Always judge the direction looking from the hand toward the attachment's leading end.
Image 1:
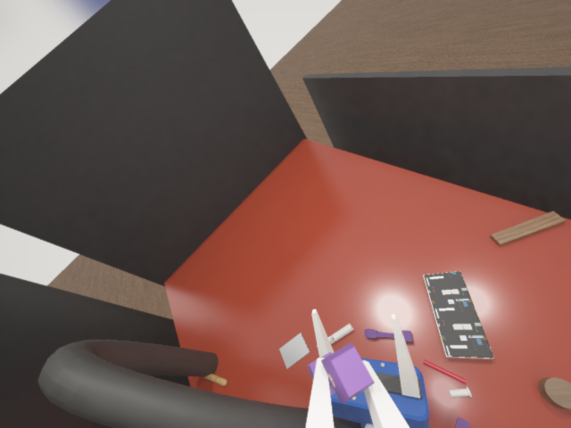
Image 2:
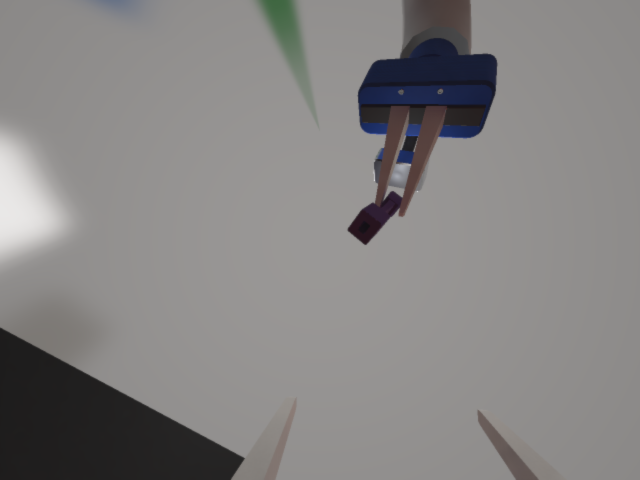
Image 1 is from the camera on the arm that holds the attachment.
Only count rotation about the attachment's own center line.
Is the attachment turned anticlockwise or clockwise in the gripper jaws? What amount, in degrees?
anticlockwise, 29°

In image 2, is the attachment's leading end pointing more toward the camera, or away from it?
toward
